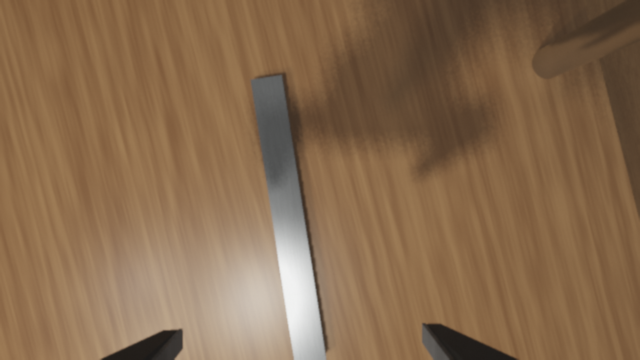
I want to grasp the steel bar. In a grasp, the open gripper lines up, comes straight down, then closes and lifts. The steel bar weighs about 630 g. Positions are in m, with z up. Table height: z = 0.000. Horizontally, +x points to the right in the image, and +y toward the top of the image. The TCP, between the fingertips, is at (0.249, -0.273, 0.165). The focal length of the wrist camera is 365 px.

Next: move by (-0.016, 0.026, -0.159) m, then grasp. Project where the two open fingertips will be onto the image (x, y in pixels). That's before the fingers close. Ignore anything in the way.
(231, 225) and (347, 223)

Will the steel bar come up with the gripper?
Yes

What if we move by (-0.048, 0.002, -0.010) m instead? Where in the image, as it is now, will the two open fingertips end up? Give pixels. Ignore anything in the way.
(78, 323) and (305, 318)

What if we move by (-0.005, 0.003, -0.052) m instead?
(208, 292) and (385, 288)

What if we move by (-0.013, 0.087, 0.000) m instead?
(151, 122) and (391, 120)
